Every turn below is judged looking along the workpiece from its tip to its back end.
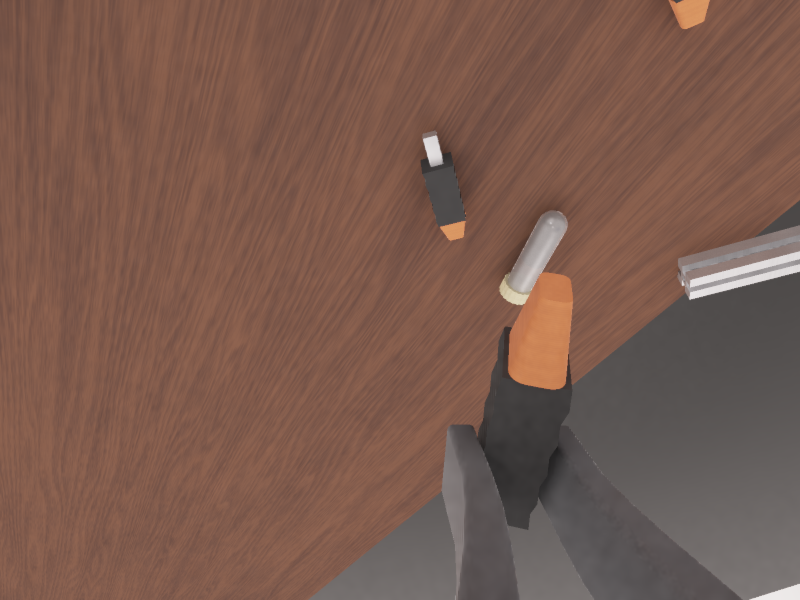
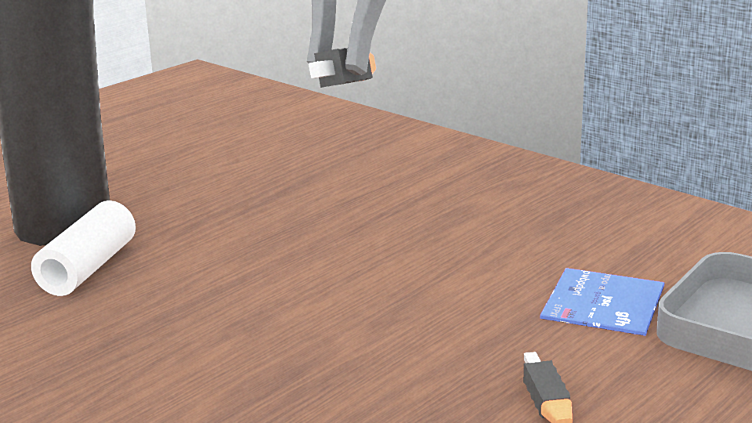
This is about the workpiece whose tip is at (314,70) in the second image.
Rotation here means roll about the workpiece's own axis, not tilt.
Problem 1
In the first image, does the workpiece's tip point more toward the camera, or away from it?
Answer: away
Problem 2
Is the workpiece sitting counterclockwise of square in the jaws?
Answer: yes
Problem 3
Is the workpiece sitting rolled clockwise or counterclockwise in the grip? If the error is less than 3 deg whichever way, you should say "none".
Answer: counterclockwise
